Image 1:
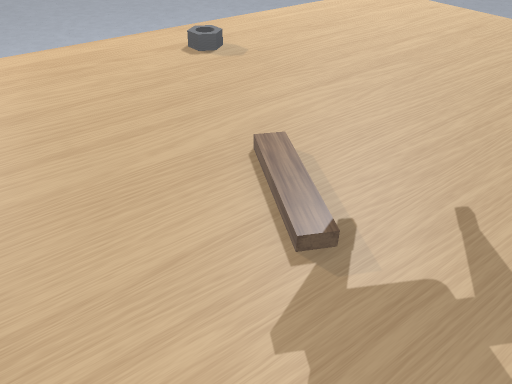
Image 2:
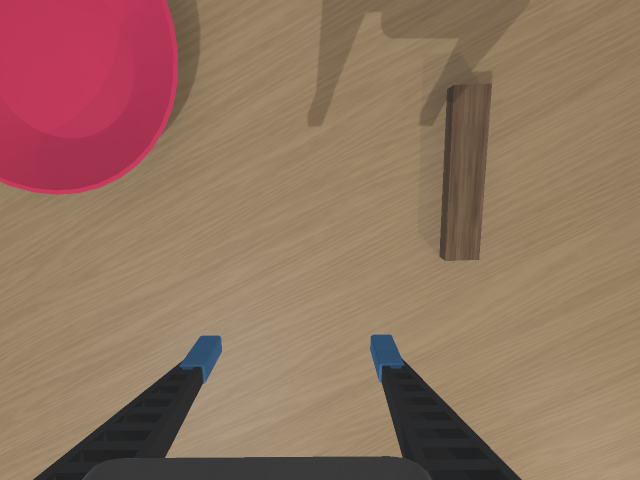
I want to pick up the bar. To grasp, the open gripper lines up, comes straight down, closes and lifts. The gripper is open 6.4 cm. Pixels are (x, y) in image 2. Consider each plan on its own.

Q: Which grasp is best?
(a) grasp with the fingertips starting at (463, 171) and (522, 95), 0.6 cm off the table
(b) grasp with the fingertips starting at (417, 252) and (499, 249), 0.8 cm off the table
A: (b)
